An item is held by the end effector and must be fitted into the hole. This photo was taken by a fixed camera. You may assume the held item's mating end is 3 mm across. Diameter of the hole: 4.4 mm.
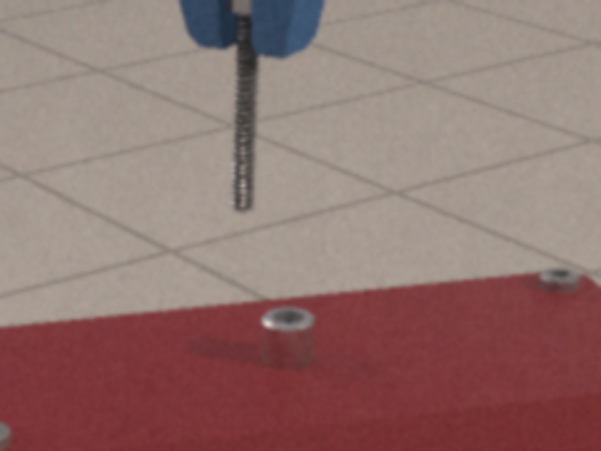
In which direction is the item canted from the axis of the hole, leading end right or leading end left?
left

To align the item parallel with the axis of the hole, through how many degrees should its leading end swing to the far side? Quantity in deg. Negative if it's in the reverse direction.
0
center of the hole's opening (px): [288, 316]
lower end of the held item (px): [242, 209]
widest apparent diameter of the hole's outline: 34 px
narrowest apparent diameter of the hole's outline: 13 px
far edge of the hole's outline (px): [288, 310]
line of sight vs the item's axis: 70°
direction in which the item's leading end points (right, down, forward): [-0.01, 0.86, 0.51]
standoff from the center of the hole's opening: 15.2 mm
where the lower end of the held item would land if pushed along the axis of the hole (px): [241, 322]
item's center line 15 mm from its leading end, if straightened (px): [242, 90]
